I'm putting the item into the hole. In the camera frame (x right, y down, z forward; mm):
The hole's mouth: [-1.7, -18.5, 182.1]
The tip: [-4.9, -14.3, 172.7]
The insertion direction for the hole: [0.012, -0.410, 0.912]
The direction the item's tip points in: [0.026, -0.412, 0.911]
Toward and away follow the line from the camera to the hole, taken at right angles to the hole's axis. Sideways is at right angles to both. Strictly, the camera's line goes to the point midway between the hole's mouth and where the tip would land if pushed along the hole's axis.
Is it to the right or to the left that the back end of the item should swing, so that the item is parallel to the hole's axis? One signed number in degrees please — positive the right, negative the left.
1
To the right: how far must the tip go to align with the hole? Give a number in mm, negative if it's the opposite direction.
3.1
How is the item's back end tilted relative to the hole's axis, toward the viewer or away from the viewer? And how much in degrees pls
0°
